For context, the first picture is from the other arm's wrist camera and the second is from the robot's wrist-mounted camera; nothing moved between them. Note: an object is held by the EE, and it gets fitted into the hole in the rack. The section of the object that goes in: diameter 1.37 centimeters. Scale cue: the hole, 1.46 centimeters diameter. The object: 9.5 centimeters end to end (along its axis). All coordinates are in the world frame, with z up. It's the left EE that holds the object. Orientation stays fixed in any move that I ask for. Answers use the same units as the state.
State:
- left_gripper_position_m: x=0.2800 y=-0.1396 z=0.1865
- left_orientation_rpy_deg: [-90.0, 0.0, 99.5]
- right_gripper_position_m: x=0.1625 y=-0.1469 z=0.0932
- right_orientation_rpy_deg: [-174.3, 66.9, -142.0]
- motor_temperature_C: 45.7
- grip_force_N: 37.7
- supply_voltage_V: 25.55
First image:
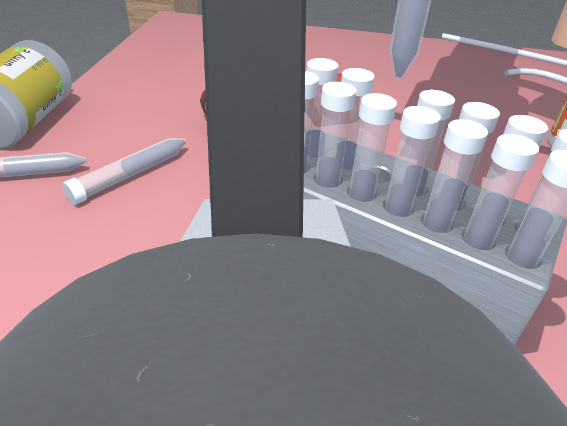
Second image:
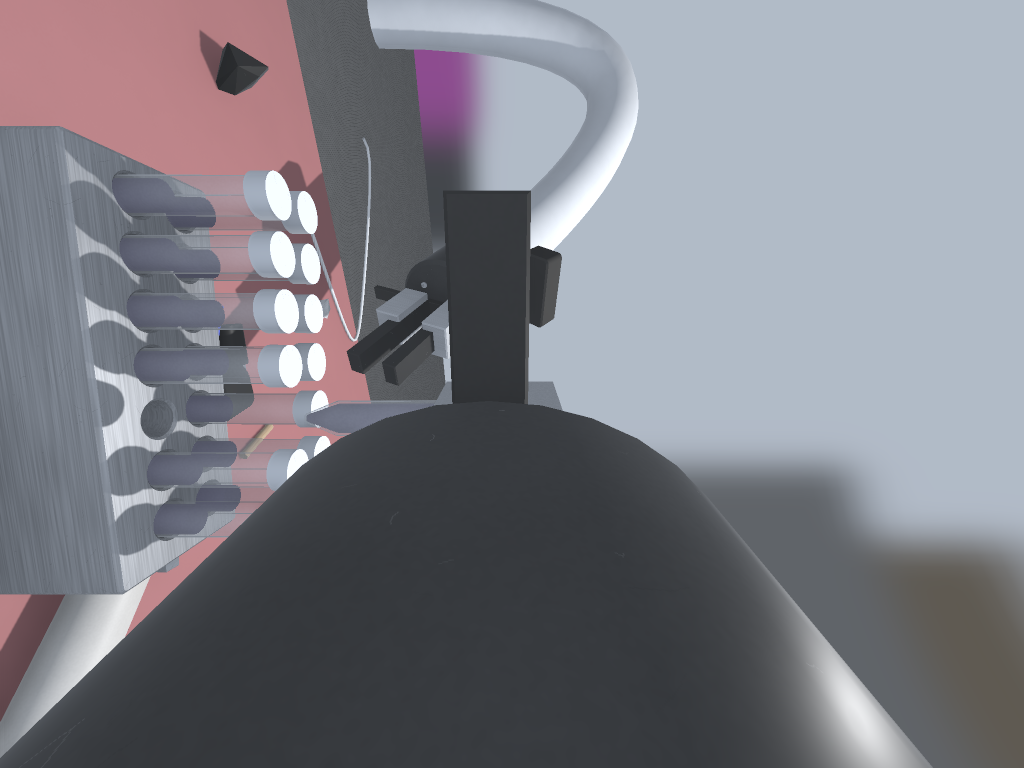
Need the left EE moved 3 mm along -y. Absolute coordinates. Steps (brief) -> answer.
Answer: Now at x=0.2800 y=-0.1396 z=0.1865
Move by x=0.0000 y=-0.0030 z=0.0000
x: 0.2800 + 0.0000 = 0.2800
y: -0.1396 - 0.0030 = -0.1426
z: 0.1865 + 0.0000 = 0.1865
Final answer: x=0.2800 y=-0.1426 z=0.1865
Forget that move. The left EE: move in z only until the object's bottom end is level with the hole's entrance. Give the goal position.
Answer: x=0.2800 y=-0.1396 z=0.1293
